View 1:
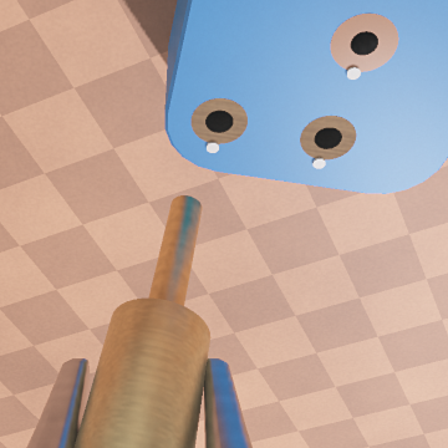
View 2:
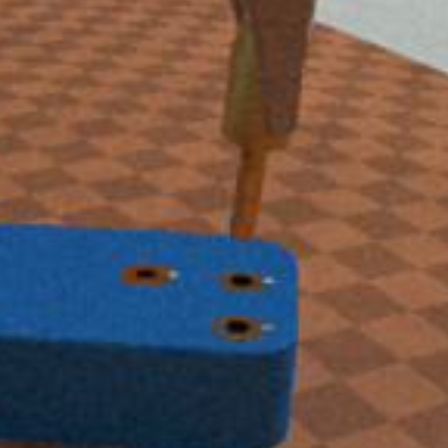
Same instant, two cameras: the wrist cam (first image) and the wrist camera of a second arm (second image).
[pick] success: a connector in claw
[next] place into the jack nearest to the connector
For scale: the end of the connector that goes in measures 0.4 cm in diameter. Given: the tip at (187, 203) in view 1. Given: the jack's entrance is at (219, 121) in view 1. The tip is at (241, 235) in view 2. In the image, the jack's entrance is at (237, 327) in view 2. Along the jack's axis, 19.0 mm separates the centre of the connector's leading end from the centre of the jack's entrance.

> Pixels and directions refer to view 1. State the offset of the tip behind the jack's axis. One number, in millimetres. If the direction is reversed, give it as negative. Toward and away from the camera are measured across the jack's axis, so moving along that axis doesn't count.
-1.4
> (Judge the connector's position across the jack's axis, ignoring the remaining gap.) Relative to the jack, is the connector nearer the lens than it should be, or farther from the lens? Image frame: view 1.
Nearer
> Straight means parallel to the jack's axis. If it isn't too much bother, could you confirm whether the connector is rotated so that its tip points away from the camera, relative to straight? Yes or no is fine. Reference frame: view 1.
No
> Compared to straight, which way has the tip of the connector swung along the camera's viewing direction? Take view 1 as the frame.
Toward the camera
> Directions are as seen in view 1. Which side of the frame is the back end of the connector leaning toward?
Left
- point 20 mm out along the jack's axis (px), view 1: (225, 216)
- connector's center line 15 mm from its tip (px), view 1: (165, 305)
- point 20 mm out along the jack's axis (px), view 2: (244, 217)
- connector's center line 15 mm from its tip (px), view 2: (254, 151)
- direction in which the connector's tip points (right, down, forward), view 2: [-0.06, 0.69, 0.72]
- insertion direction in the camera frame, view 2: [0.00, 0.79, 0.61]
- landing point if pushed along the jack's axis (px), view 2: (234, 341)
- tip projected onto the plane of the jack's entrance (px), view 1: (187, 114)
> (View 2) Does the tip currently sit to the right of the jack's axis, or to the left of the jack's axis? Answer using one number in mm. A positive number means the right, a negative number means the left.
-0.4
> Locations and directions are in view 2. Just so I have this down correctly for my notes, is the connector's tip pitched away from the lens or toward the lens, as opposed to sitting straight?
Away
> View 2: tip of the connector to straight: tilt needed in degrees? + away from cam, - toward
-8°
